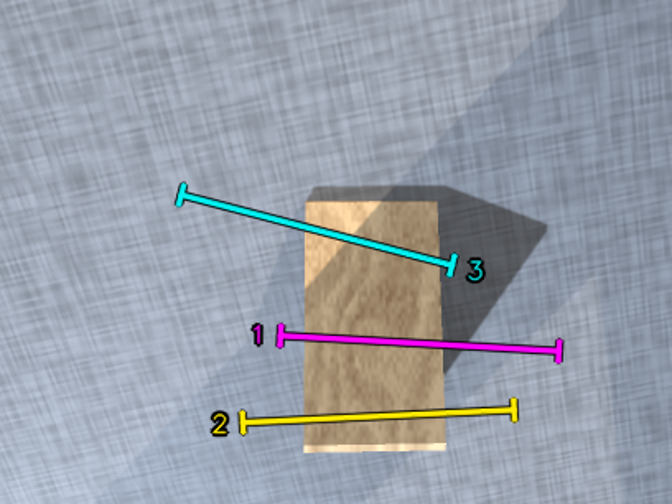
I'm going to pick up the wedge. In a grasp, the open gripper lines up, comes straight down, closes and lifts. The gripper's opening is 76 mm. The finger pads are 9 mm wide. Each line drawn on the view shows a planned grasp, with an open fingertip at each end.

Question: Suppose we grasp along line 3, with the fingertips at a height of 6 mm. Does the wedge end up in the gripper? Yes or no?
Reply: No
